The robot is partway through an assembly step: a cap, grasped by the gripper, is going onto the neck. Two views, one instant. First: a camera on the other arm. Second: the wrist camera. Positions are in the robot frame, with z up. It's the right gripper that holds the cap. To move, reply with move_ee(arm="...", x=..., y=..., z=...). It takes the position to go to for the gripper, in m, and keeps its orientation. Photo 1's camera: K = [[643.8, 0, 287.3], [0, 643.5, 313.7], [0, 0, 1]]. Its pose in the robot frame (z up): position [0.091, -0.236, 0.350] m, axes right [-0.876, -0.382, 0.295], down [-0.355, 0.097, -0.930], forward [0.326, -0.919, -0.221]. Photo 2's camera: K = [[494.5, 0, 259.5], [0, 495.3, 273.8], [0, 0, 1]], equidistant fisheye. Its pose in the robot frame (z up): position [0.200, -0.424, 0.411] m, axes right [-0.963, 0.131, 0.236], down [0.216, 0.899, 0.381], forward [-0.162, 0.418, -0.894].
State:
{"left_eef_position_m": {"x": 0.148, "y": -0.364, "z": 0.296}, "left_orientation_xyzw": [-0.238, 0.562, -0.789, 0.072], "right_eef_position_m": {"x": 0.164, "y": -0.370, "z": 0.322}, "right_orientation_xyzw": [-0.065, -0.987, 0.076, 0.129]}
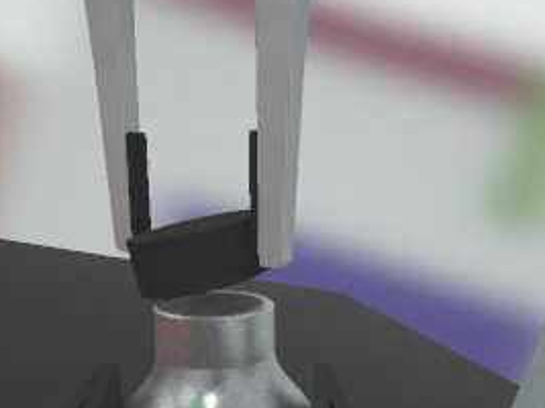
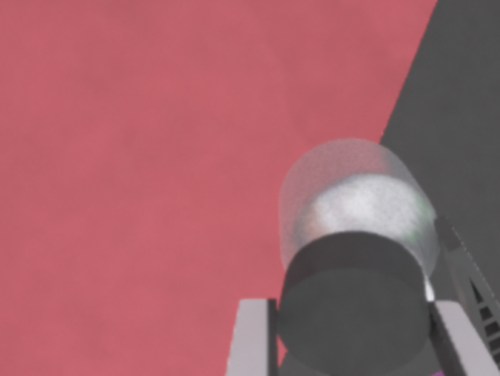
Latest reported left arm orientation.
[-0.238, 0.562, -0.789, 0.072]
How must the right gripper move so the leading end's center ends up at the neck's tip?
move_ee(arm="right", x=0.156, y=-0.361, z=0.319)
